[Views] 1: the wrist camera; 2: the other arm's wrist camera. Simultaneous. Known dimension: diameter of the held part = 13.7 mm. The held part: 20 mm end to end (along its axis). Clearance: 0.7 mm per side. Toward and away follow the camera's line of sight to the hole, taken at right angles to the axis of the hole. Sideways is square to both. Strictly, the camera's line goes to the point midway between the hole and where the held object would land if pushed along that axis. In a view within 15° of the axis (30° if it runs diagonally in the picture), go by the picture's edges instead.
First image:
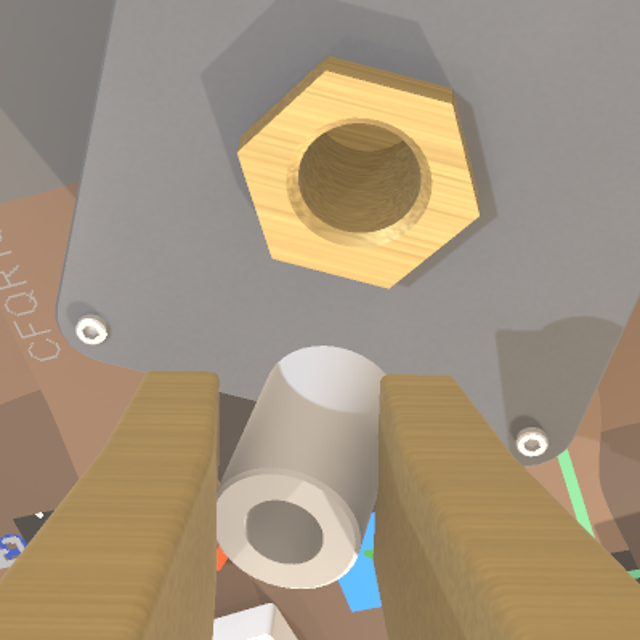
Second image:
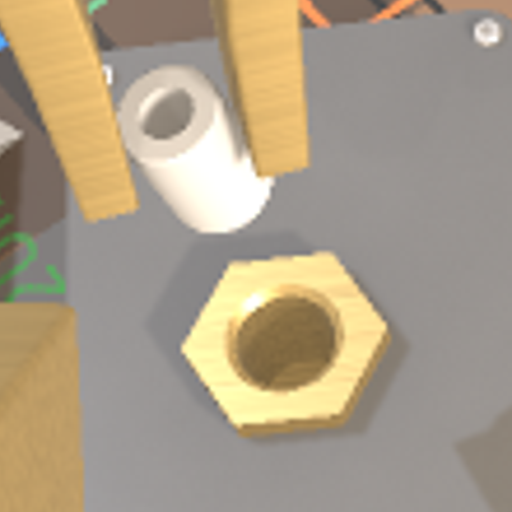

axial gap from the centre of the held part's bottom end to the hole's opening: 45.9 mm
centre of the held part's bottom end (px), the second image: [221, 185]
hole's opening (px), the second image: [284, 337]
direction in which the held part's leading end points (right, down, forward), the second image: [0.23, 0.39, 0.89]
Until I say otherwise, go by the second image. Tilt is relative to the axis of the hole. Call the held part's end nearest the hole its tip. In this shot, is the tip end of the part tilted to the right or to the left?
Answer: It's tilted to the right.
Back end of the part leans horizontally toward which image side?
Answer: Left
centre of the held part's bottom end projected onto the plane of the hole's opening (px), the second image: [282, 338]
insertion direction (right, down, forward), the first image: [0.12, -0.57, 0.81]
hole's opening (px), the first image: [358, 184]
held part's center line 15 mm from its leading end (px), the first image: [296, 498]
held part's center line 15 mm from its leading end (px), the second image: [180, 131]
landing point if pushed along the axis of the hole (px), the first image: [357, 184]
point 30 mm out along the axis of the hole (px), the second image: [246, 242]
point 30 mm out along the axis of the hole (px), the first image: [344, 317]
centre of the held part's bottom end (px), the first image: [332, 404]
